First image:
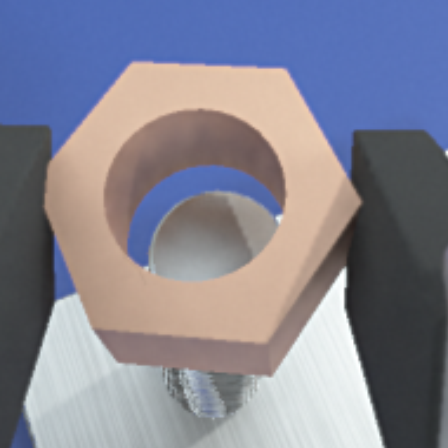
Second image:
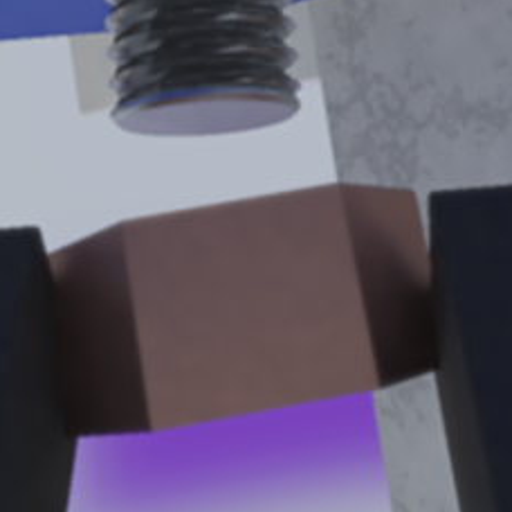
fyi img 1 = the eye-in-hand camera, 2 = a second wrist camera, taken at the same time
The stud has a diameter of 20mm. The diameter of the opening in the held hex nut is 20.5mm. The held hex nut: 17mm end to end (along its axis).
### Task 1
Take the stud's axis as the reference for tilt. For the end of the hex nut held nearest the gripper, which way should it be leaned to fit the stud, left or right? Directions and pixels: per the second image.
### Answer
left
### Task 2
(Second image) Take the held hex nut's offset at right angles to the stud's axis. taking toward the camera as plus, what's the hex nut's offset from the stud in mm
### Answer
+1.7 mm
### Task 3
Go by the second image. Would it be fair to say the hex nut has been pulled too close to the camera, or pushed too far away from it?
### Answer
pulled
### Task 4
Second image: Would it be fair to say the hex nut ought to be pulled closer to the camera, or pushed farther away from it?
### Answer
pushed
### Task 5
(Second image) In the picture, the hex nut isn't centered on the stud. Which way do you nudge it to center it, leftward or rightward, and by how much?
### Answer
Leftward, 1.6 mm
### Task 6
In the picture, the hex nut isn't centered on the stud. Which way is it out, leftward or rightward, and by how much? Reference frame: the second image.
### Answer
Rightward, 1.6 mm
